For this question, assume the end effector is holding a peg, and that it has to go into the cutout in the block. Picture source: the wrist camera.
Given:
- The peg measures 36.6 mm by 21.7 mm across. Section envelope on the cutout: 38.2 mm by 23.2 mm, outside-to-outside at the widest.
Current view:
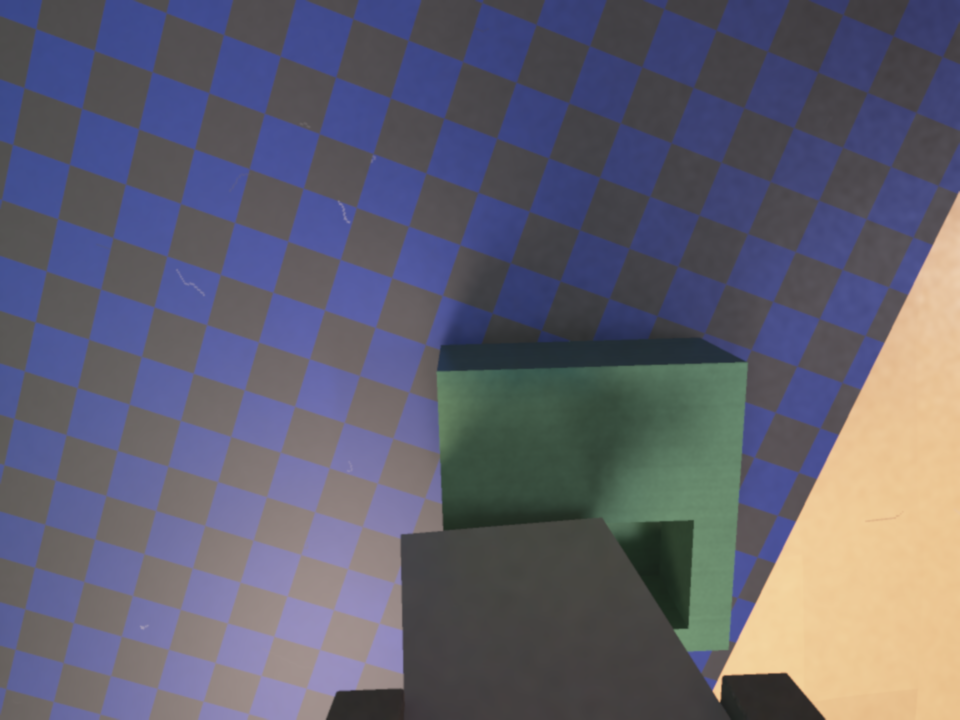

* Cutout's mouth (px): (592, 579)
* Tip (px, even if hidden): (502, 575)
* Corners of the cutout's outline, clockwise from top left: (492, 527), (694, 520), (688, 628), (494, 636)
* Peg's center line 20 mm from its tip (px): (523, 647)
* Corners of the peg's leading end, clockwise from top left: (407, 536), (593, 520), (591, 611), (412, 629)
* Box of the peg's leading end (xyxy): [407, 520, 593, 629]
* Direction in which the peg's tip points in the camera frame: [-0.13, -0.25, 0.96]
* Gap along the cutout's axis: 3.5 mm
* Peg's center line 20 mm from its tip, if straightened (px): (510, 644)
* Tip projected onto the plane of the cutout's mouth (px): (501, 565)

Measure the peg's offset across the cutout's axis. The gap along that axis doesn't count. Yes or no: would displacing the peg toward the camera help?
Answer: No

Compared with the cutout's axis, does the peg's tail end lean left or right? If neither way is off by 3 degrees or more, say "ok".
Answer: Right

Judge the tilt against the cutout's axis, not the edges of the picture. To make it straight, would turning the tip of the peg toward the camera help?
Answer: No

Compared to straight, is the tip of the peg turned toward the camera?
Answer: Yes

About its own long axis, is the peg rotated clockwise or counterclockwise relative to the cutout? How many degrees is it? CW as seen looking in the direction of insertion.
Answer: 0 degrees

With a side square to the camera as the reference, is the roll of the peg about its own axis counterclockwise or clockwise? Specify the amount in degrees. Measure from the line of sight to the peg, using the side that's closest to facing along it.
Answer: Clockwise, 13 degrees
